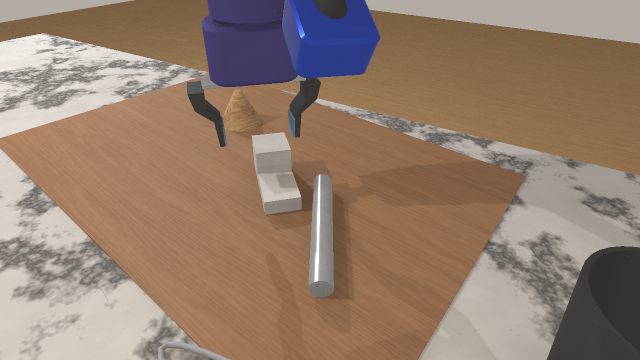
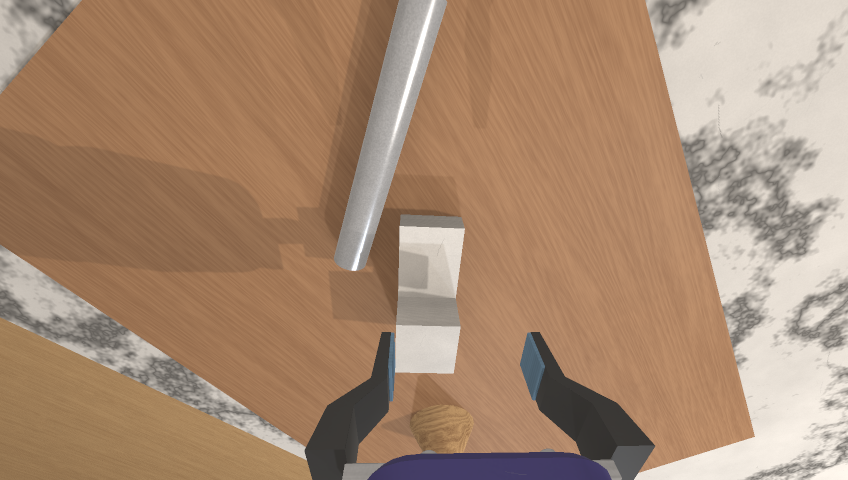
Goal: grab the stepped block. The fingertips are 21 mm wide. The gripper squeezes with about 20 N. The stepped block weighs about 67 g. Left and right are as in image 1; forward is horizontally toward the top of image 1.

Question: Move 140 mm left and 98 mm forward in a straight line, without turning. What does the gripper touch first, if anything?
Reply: Nothing
